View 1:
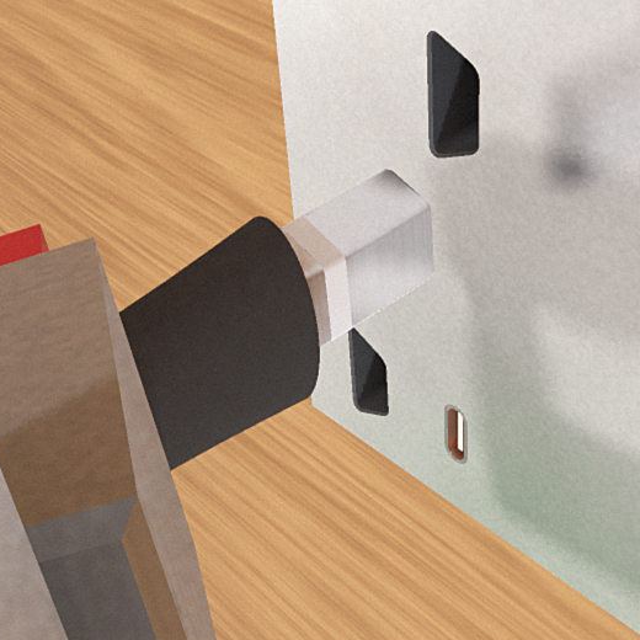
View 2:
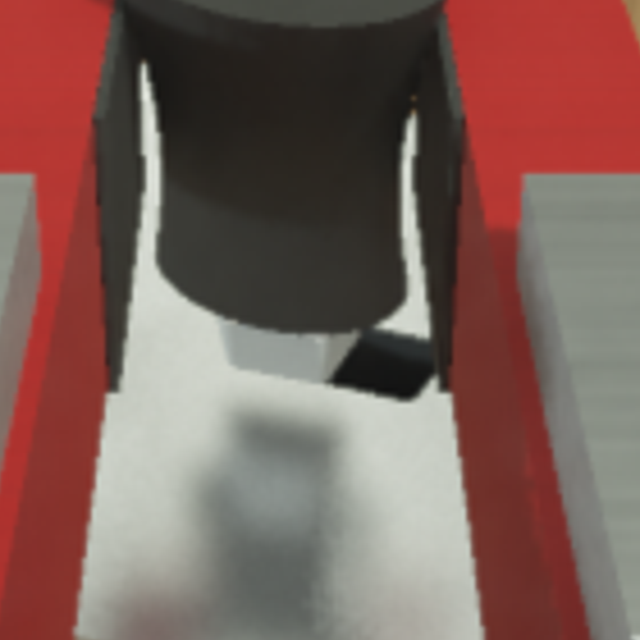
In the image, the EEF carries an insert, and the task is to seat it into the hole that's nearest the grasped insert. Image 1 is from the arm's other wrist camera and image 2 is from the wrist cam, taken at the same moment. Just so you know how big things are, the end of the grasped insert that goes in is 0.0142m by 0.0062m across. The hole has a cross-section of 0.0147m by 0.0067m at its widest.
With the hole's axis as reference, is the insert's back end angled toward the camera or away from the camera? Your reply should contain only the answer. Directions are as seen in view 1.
toward

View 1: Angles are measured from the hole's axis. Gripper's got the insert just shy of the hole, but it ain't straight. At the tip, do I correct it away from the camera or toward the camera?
Toward

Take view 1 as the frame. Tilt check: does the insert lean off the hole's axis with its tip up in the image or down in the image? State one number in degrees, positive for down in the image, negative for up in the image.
-1

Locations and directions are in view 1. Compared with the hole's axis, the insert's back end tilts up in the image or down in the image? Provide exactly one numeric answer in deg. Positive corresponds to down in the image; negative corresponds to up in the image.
1

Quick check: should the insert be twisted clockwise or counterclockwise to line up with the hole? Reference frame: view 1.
clockwise

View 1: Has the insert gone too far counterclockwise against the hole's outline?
Yes

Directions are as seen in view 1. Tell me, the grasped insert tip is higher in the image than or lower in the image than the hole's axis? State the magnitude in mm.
9.8 mm lower

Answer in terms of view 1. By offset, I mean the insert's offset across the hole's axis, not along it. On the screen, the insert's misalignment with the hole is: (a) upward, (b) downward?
(b) downward
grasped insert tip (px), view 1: (411, 231)
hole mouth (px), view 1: (453, 103)
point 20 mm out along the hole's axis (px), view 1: (308, 180)
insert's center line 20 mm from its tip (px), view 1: (267, 319)
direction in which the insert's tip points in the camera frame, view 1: [0.82, -0.47, 0.32]
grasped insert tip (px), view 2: (282, 347)
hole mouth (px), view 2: (372, 360)
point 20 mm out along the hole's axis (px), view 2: (381, 274)
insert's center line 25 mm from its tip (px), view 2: (280, 239)
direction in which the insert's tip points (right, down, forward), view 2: [0.01, 0.57, 0.82]
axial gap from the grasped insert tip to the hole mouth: 11.6 mm
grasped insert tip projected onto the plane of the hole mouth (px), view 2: (282, 393)
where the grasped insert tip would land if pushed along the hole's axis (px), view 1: (492, 185)
